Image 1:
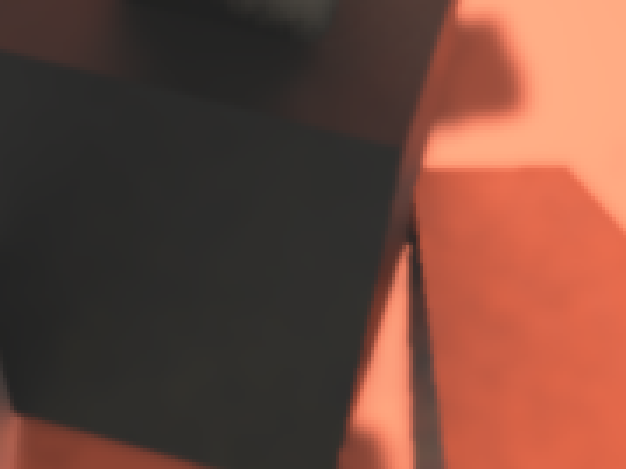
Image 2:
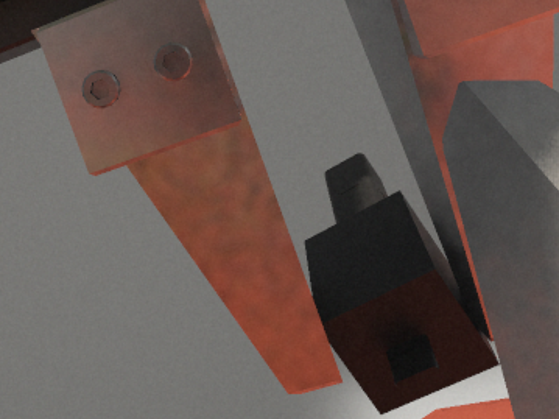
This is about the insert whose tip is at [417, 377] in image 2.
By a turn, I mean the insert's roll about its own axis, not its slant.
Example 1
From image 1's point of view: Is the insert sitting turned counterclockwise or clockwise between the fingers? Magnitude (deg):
clockwise, 14.3 degrees
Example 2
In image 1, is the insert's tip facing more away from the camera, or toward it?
away
